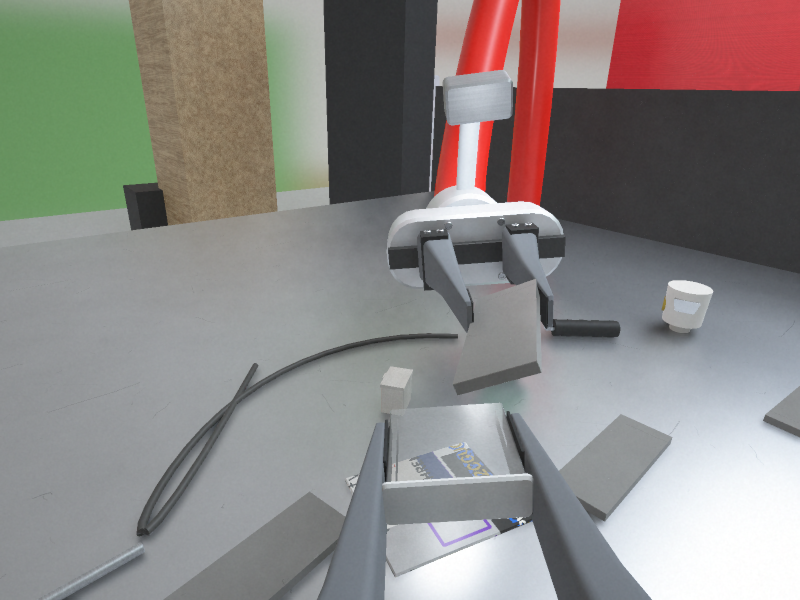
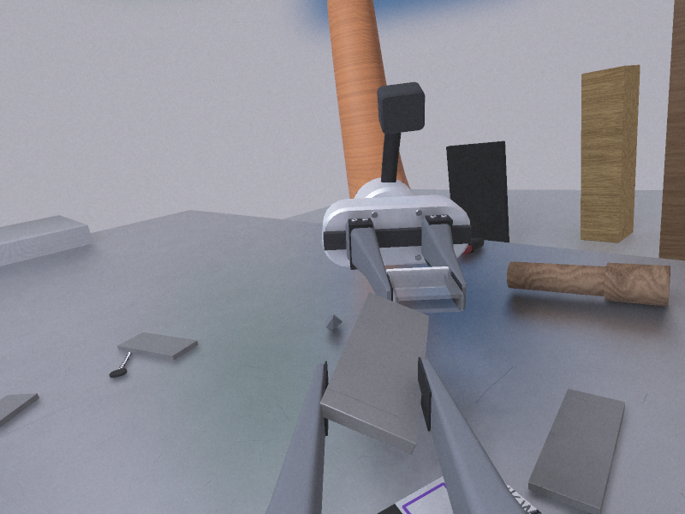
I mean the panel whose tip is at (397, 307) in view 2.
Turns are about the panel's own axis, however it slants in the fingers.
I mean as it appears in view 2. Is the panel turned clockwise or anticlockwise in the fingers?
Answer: Clockwise
